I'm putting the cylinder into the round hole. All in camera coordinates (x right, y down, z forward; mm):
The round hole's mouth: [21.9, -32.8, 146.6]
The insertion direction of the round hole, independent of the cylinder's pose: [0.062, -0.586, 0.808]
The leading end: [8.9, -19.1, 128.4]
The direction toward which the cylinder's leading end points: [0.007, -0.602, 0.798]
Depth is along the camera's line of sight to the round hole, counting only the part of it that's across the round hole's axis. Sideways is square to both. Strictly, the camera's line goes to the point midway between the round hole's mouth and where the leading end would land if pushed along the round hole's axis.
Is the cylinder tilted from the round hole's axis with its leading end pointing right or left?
left
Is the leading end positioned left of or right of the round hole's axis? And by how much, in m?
0.0115 m left
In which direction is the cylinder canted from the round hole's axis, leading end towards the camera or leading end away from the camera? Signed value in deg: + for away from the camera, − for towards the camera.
-2
